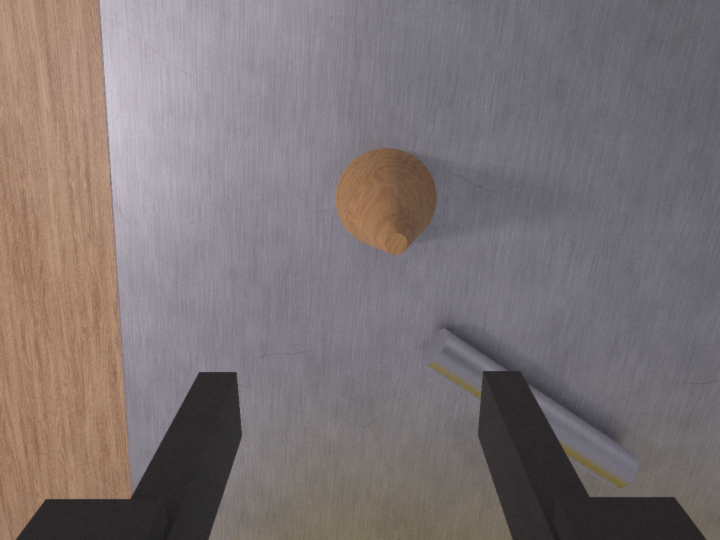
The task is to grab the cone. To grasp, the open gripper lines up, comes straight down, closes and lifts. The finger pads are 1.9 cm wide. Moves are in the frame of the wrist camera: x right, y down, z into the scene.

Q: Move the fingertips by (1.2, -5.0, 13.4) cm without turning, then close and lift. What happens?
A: It's held firmly, and lifts cleanly.

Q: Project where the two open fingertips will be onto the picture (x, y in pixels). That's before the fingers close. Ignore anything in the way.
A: (321, 239) and (445, 239)

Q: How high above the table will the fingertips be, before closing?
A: 7.8 cm

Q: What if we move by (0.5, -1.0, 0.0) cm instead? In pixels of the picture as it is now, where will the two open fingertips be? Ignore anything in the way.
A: (258, 365) and (497, 364)

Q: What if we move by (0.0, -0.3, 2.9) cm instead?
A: (260, 369) and (459, 368)

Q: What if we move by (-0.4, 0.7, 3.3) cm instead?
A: (248, 399) and (444, 399)

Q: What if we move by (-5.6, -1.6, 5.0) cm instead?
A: (113, 322) and (290, 321)
